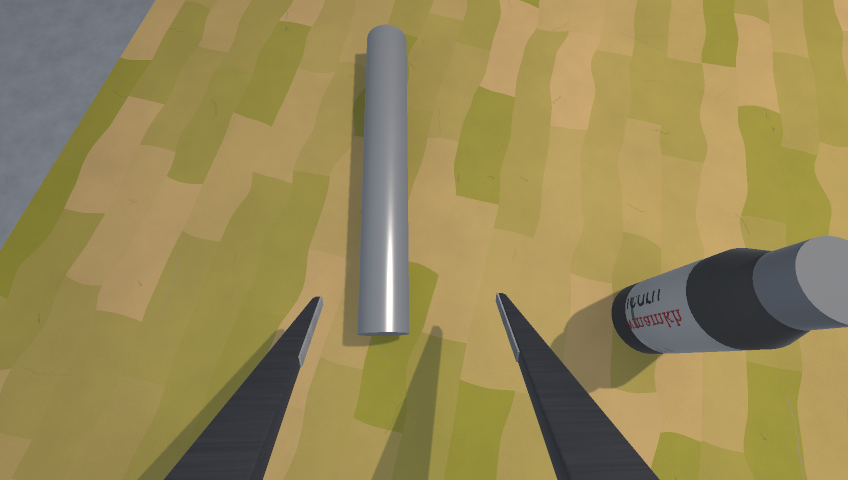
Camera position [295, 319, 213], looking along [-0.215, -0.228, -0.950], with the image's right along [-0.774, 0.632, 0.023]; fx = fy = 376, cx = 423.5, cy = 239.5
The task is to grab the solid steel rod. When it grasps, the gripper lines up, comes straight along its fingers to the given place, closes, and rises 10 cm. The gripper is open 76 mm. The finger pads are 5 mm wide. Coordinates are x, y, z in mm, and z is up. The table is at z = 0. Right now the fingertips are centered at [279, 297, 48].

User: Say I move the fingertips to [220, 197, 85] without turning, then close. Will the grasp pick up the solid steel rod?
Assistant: No.

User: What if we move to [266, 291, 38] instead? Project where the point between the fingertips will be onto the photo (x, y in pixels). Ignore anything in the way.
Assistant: [424, 275]

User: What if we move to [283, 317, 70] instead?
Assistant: [435, 338]

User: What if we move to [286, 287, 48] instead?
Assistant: [384, 291]
